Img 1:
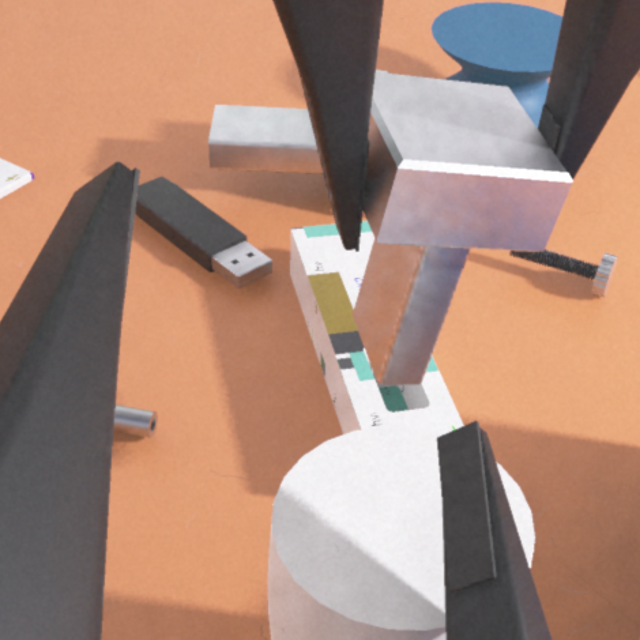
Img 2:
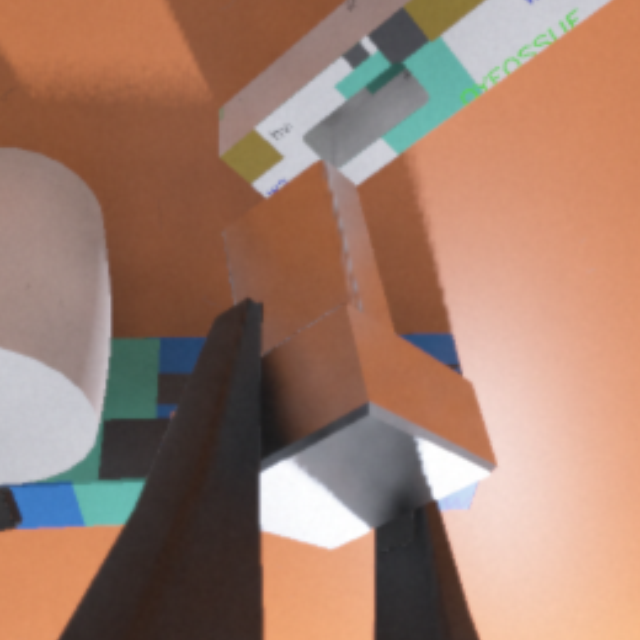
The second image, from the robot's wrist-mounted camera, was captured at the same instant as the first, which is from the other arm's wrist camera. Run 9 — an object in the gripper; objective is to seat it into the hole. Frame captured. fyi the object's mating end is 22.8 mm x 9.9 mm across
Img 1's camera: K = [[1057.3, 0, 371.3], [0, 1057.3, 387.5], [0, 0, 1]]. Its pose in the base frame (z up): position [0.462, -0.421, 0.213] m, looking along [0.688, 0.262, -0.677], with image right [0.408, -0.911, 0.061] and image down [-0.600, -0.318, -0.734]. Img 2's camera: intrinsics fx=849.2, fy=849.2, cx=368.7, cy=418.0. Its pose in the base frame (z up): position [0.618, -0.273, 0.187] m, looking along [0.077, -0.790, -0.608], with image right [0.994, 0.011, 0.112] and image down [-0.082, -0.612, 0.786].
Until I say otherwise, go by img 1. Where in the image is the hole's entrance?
[395, 375]
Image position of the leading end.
[386, 346]
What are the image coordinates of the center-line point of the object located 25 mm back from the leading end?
[418, 248]
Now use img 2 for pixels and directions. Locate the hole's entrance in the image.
[365, 118]
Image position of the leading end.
[288, 210]
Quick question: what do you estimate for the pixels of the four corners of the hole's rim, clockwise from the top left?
[299, 137], [399, 58], [433, 98], [334, 172]
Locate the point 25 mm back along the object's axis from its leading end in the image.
[313, 331]
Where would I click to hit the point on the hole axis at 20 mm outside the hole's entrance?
[378, 186]
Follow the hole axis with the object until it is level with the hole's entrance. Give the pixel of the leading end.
[282, 135]
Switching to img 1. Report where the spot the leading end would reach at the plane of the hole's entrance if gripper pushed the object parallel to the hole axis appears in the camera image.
[379, 420]
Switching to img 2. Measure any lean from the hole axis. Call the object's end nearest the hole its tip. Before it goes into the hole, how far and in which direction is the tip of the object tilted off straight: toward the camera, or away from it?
9.2° toward the camera
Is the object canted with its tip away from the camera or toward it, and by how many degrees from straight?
Tip toward the camera, 9.2°
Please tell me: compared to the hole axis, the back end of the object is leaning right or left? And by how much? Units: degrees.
Right, 4.5°
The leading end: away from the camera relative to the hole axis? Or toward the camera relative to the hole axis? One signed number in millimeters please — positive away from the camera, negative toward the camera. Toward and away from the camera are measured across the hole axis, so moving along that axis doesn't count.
1
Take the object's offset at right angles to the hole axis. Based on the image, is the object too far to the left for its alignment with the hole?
Yes
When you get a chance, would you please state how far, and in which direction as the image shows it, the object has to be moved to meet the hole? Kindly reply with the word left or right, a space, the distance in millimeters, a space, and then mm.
right 15 mm
